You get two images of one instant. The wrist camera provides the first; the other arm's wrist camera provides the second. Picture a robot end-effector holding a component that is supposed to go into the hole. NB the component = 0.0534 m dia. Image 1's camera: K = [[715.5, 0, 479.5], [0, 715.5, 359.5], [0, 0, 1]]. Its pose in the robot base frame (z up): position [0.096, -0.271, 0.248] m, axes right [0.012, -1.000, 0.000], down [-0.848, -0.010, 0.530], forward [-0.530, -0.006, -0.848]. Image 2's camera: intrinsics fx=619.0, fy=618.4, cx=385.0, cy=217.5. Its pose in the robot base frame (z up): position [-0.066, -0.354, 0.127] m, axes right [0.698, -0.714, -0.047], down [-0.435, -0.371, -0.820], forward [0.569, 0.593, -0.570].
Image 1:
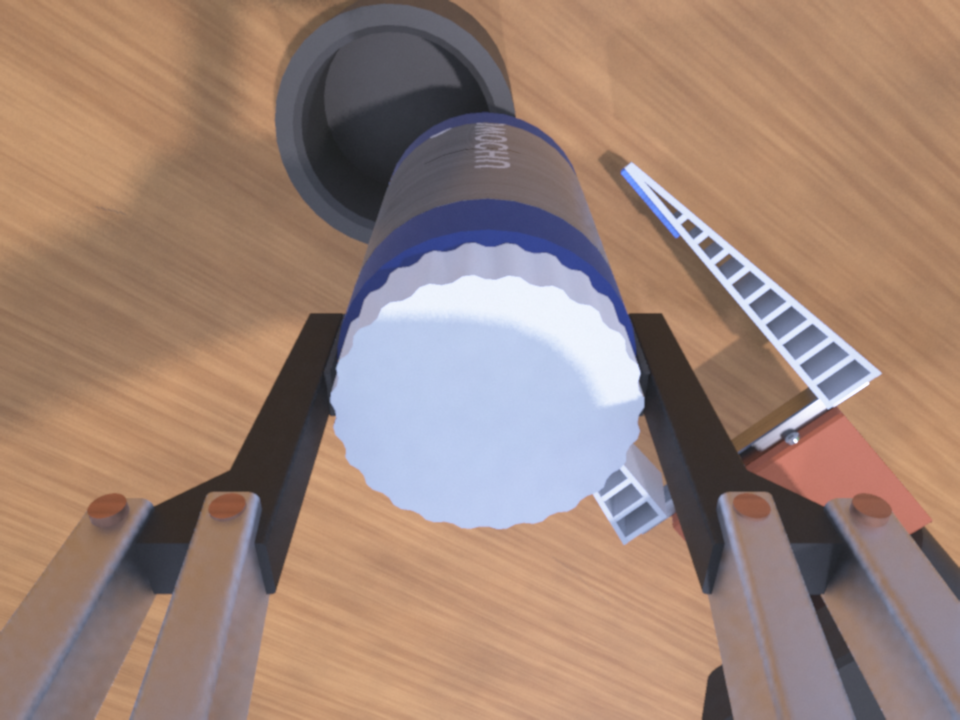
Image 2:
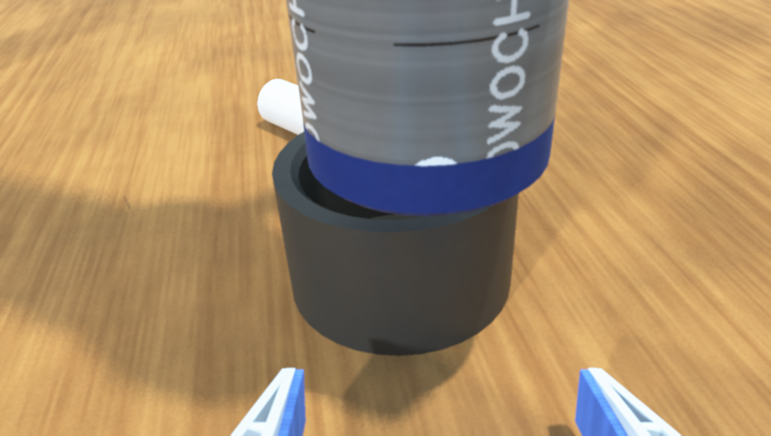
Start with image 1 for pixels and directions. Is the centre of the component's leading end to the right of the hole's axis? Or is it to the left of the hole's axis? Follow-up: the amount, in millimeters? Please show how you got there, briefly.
Leading end at (484,210), hole at (396,137)
Gap along the axis ≈ 17.0 mm
Pushed straight in, it lands at (484,190)
Its miss has a component of 94.3 px to the right
Scale that way ≈ 3.47 px/mm
Offset = 94.3 / 3.47 = 27.2 mm
Answer: 27.2 mm right
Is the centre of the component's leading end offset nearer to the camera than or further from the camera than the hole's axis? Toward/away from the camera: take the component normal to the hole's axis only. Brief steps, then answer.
Image 1: leading end at (484,210), hole at (396,137)
Image 2: leading end at (427,154), hole at (395,159)
Let g be the gap along the axis, d the offset away from image 1's camera, and s the offset to the right in image 1
s ≈ 27.2 mm
In image 1 it looks 8.7 mm out along the axis: 0.28 g + 0.94 d - 0.22 s = 8.7
In image 2 it looks 0.9 mm out along the axis: 0.87 g - 0.29 d - 0.4 s = 0.9
Solving: g = 17.1 mm, d = 10.5 mm
Answer: further
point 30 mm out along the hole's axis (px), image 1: (384,169)
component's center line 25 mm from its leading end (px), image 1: (484,246)
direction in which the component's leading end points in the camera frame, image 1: [0.00, -0.53, 0.85]
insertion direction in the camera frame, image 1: [0.00, -0.53, 0.85]
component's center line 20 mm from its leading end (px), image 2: (426,68)
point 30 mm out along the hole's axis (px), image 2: (391,55)
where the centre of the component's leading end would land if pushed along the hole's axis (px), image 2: (427,216)
